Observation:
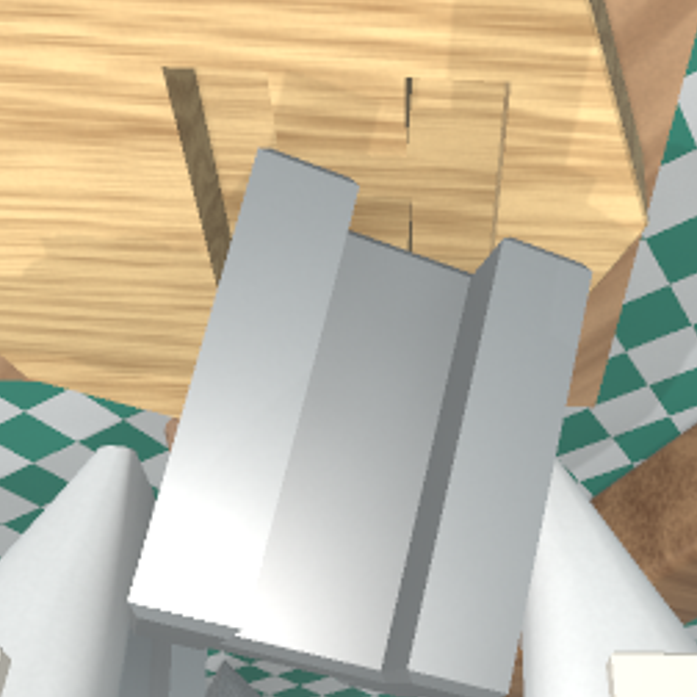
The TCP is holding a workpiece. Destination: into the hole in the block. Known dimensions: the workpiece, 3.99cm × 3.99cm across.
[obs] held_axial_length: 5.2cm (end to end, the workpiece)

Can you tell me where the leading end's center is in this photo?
[390, 273]
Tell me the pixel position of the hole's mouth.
[346, 209]
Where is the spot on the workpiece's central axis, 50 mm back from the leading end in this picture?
[297, 647]
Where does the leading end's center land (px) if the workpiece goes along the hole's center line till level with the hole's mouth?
[395, 217]
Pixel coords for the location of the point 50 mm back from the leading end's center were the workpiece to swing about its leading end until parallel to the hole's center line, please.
[359, 625]
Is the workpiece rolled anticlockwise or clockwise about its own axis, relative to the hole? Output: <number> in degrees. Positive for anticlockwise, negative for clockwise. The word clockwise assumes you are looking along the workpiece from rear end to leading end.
-19
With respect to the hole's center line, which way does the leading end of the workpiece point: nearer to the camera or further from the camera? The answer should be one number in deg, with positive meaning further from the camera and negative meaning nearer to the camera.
-17
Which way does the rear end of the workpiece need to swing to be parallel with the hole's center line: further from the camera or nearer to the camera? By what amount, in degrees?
nearer, 17°
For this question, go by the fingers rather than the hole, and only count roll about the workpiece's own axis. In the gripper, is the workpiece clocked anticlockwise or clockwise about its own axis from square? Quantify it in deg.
clockwise, 16°
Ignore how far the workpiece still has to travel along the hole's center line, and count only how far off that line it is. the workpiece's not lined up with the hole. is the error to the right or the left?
to the right
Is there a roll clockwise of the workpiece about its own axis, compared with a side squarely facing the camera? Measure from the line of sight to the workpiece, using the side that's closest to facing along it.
yes
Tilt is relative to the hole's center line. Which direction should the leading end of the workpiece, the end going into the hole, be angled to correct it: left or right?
left
